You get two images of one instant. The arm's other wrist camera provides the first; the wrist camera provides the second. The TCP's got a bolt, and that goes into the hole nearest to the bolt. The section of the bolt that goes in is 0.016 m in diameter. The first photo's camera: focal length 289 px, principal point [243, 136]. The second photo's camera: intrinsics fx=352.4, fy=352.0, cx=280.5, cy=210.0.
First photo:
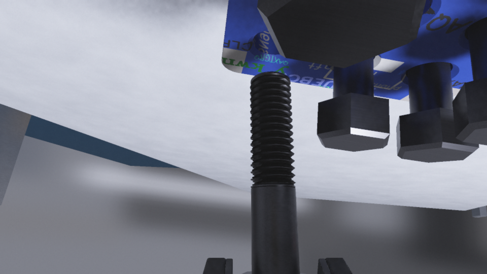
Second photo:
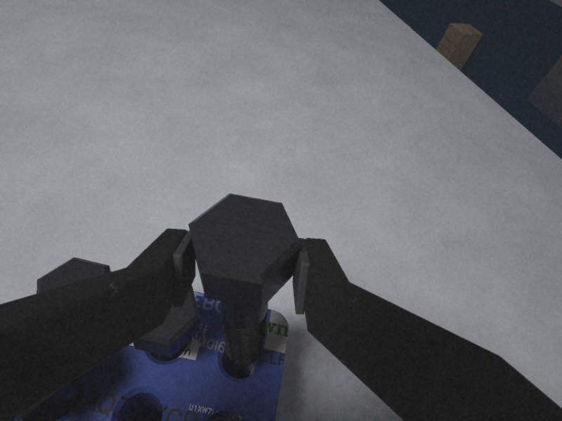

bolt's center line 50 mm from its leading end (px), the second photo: [244, 294]
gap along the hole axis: 15 mm
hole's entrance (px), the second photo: [240, 357]
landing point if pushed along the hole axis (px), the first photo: [273, 46]
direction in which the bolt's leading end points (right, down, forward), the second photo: [-0.08, 0.63, 0.77]
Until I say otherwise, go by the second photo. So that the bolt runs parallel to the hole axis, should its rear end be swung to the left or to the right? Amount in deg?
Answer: right, 6.1°
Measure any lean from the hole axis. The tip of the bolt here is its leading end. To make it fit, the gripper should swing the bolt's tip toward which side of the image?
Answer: Left
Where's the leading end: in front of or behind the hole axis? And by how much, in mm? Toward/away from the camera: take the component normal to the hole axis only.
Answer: 0 mm
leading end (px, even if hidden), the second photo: [244, 347]
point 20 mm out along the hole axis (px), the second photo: [245, 342]
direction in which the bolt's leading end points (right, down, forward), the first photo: [0.00, -0.96, 0.28]
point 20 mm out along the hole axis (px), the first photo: [268, 92]
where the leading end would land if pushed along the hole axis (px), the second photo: [240, 358]
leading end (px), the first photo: [270, 80]
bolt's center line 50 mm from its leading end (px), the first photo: [273, 213]
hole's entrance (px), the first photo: [273, 47]
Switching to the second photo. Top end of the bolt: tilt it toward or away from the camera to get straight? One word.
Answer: away
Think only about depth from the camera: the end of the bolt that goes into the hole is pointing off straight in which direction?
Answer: Away from the camera
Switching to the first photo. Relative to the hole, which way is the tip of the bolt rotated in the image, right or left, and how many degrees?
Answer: Left, 6.4 degrees
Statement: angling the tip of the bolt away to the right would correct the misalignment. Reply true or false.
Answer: true
